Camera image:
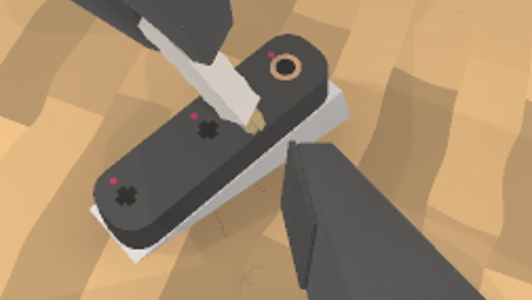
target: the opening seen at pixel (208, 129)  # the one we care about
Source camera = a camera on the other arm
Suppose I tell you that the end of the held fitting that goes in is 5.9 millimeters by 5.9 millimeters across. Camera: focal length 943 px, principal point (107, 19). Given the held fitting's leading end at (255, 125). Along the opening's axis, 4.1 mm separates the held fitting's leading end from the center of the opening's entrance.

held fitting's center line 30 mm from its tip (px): (210, 73)
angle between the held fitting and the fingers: 0.0°
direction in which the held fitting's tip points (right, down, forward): [0.50, 0.52, 0.70]
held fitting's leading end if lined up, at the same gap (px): (206, 122)
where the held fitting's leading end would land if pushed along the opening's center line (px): (256, 132)

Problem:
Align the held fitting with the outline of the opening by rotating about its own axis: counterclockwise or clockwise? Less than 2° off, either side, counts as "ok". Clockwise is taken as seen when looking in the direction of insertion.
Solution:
clockwise

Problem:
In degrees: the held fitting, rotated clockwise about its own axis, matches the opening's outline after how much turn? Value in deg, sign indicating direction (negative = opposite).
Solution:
19.3

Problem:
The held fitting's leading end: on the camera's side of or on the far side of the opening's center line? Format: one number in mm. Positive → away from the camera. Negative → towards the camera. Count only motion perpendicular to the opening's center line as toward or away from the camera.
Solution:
-3

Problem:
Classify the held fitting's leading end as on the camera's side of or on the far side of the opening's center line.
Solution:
camera's side

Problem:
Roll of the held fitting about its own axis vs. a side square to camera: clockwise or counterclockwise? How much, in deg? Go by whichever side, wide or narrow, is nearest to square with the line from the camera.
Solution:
counterclockwise, 26.3°

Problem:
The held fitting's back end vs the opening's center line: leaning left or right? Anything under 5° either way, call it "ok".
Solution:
left

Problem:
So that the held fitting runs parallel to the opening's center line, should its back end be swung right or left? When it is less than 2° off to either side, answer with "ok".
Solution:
right

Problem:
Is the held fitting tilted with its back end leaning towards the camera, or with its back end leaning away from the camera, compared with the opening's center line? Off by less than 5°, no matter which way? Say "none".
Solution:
none

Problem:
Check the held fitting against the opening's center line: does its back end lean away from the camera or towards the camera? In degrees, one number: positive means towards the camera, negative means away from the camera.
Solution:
-2.1
